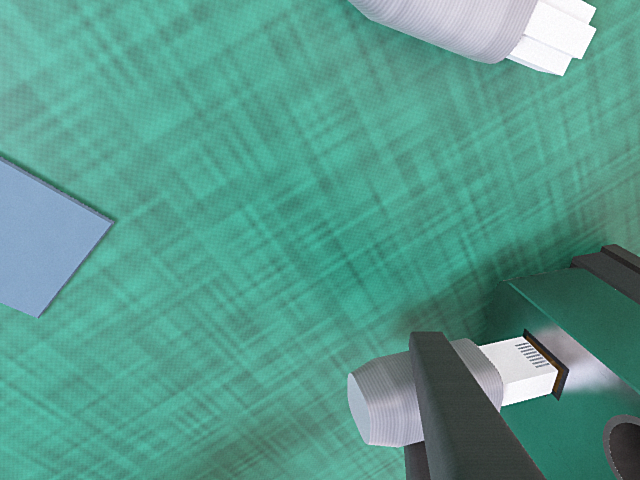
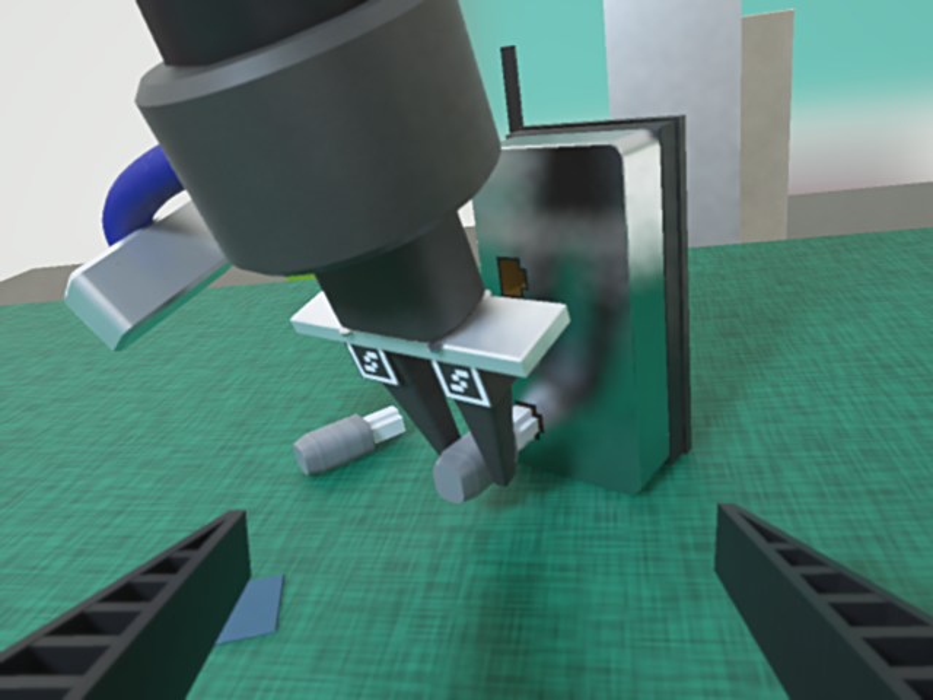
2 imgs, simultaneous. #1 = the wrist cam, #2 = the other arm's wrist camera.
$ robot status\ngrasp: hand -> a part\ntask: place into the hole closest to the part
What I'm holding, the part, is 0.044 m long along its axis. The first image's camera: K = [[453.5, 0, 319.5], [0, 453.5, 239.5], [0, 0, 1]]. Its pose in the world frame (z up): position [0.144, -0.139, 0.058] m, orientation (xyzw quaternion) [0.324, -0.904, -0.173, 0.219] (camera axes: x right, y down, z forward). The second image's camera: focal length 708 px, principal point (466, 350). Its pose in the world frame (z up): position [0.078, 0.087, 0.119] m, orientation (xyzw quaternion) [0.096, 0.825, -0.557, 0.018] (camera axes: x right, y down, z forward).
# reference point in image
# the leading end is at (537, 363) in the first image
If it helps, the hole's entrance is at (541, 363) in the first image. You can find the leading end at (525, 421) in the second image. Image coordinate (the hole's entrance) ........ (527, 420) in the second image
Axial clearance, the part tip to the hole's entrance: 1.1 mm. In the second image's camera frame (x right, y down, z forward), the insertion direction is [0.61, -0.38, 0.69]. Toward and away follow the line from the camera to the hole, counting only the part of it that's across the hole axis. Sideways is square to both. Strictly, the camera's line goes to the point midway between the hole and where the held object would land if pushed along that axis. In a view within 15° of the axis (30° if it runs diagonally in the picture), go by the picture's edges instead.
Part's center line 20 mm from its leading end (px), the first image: (459, 382)
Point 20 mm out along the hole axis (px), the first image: (464, 381)
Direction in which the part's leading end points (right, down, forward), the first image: [0.96, -0.14, 0.25]
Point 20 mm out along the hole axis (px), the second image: (494, 446)
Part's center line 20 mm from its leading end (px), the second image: (492, 448)
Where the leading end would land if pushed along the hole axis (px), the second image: (526, 420)
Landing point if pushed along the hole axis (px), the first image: (541, 362)
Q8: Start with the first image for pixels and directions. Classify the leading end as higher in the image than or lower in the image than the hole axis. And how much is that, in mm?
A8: 0 mm
